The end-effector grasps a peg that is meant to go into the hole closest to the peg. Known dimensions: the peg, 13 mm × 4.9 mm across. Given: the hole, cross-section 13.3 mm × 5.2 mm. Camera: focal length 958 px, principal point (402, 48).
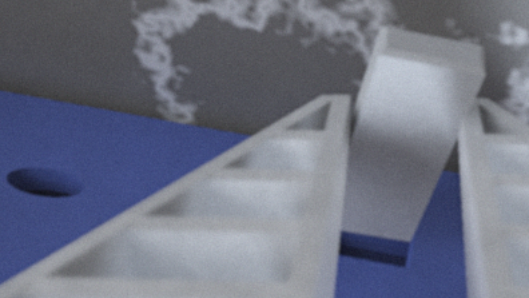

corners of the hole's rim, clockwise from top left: (325, 220), (411, 236), (405, 264), (317, 247)
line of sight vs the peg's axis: 36°
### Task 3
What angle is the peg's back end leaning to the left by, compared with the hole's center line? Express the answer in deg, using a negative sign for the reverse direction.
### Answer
-10
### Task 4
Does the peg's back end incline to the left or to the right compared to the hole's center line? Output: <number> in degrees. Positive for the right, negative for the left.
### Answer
+10
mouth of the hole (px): (364, 242)
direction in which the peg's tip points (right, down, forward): [-0.24, 0.68, 0.69]
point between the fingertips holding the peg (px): (404, 112)
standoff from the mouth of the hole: 4.6 mm
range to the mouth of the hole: 14.7 cm
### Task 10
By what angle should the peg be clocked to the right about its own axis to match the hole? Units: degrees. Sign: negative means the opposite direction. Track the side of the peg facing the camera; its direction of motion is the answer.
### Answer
-9
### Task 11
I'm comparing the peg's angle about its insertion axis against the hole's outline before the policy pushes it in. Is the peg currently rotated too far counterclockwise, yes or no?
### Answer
Yes.
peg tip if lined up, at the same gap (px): (366, 223)
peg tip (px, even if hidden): (366, 223)
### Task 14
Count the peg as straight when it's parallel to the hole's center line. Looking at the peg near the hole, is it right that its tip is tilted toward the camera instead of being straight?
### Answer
No
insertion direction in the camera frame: [-0.08, 0.74, 0.67]
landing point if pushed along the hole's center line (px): (364, 242)
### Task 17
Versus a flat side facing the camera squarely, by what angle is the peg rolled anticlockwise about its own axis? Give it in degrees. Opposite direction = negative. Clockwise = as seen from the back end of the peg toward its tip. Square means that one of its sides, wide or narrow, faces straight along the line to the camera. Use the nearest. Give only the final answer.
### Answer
+15
